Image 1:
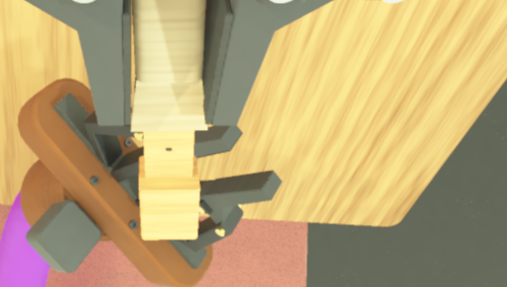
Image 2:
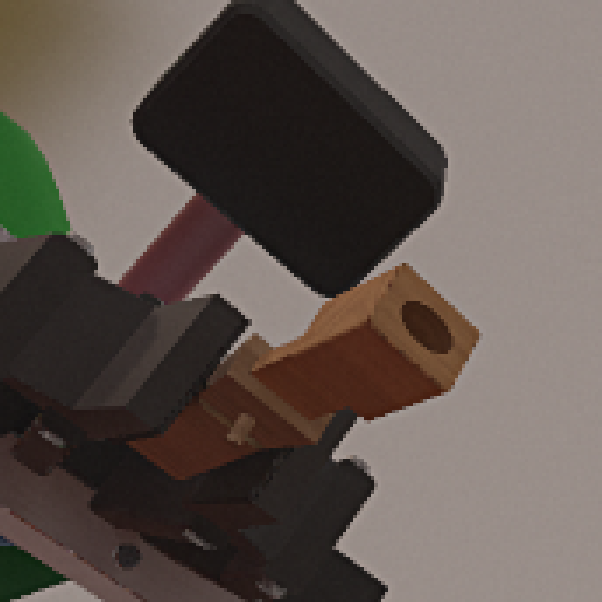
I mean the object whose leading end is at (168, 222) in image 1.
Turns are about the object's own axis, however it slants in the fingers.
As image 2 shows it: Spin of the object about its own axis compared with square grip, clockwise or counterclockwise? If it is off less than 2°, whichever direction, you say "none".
none

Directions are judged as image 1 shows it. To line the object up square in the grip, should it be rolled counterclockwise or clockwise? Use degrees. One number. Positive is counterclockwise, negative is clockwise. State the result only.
+1

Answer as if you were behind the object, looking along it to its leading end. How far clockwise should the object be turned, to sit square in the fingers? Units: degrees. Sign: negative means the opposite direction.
-1

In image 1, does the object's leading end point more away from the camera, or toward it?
away
